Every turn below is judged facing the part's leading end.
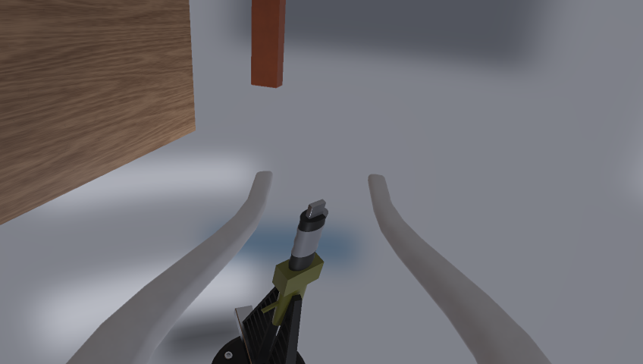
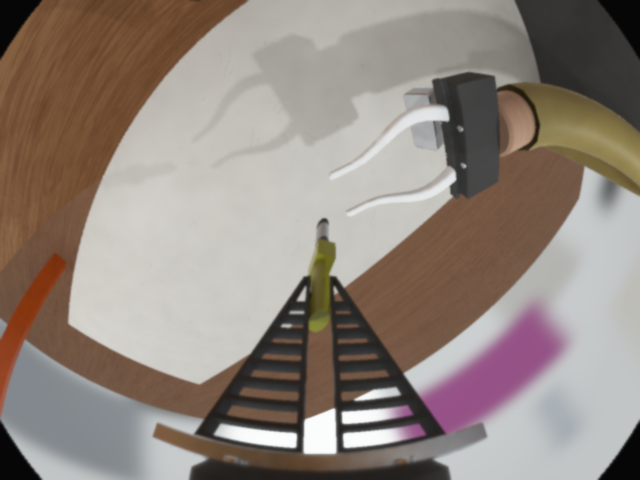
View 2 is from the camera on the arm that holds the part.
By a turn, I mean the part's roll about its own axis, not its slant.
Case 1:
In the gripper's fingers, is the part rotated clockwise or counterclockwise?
Counterclockwise

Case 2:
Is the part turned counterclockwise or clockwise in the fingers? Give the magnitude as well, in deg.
Counterclockwise, 16 degrees
